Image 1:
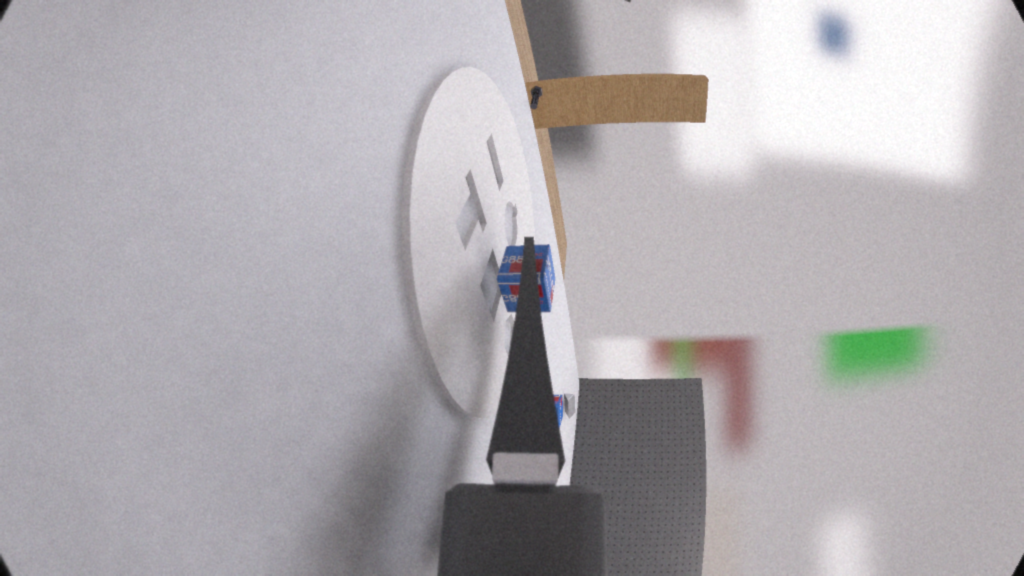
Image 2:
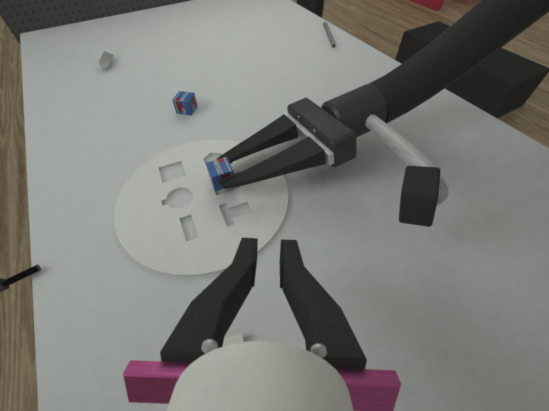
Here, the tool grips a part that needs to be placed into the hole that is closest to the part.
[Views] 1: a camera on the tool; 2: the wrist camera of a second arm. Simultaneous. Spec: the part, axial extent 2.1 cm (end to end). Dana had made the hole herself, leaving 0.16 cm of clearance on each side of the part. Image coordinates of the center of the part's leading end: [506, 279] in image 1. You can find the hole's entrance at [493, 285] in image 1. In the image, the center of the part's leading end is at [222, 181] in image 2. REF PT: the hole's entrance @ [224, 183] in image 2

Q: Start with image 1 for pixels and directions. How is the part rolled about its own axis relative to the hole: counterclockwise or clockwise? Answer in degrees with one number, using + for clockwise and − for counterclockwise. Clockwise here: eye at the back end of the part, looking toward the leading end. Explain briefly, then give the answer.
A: Across its leading end, its midline runs from [501, 262] to [510, 294]
Matched to the hole, that would run from [501, 262] to [510, 294]
So it's rolled about 0°
So: 0
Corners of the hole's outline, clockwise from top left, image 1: [492, 247], [504, 284], [493, 322], [480, 285]
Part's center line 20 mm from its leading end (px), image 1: [548, 278]
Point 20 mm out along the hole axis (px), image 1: [534, 284]
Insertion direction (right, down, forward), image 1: [-0.96, 0.01, 0.27]
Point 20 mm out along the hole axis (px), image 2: [221, 169]
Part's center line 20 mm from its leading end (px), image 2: [219, 167]
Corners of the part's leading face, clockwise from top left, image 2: [209, 177], [229, 171], [235, 184], [215, 191]
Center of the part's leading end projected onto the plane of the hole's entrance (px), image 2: [223, 185]
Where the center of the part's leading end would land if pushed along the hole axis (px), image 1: [492, 279]
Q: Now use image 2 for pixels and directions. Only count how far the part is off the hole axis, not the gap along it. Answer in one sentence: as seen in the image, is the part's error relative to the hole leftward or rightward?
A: Its error is leftward.
